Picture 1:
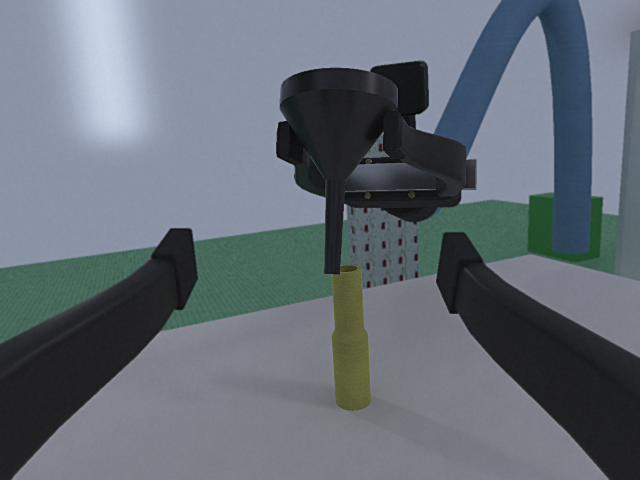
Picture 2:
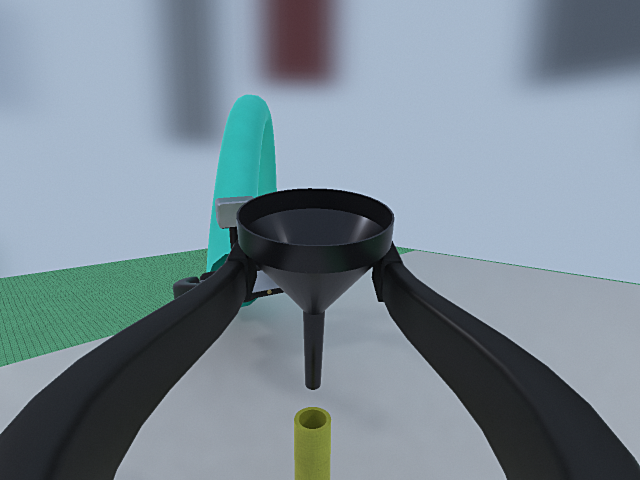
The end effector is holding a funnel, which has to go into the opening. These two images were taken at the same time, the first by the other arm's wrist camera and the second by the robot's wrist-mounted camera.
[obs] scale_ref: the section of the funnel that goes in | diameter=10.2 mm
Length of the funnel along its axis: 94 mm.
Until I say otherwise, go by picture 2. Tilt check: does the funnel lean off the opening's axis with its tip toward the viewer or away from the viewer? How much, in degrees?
away, 16°
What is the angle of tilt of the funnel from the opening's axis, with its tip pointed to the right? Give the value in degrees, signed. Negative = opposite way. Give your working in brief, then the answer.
Tip at (312, 383)
50 mm back along its center line: (314, 303)
If it were straight, that would be at (313, 289)
The difference has a component of 0.7 px to the right
At about 2.13 px/mm, that's 0.7 / 2.13 = 0.3 mm
Its rear end leans asin(0.3 / 50) = 0° that way
Answer: 0
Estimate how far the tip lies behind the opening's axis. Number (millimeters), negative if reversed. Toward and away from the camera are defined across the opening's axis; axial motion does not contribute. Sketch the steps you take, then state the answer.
Picture 2: tip at (312, 383), opening at (312, 418)
Picture 1: tip at (332, 273), opening at (346, 268)
Let g be the gap along the axis, d the offset away from picture 2's camera, and s the offset to the right in picture 2
s ≈ 0.0 mm
In picture 2 it looks 16.1 mm out along the axis: 0.79 g + 0.61 d = 16.1
In picture 1 it looks -2.4 mm out along the axis: 0.96 g - 0.27 d + 0.09 s = -2.4
Solving: g = 3.6 mm, d = 21.7 mm
Answer: 21.7
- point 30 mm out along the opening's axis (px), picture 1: (343, 215)
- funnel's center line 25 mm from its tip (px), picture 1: (333, 224)
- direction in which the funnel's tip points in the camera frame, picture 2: [-0.02, 0.90, 0.43]
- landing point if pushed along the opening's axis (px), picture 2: (312, 389)
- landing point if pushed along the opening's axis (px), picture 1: (332, 280)
